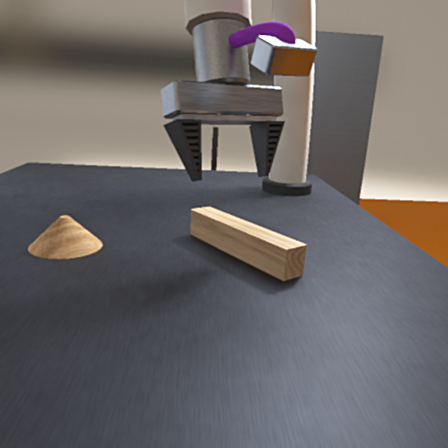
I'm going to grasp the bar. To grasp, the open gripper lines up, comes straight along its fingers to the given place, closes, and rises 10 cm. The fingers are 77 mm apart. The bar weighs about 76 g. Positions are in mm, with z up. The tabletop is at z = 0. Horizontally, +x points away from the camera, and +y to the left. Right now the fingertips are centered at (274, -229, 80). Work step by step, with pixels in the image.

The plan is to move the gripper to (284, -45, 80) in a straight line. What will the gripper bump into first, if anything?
Path of the gripper's tip: (231, 178) to (53, 167)
Height above the table: 80 mm to 80 mm
Nothing is in the way.
Answer: Nothing
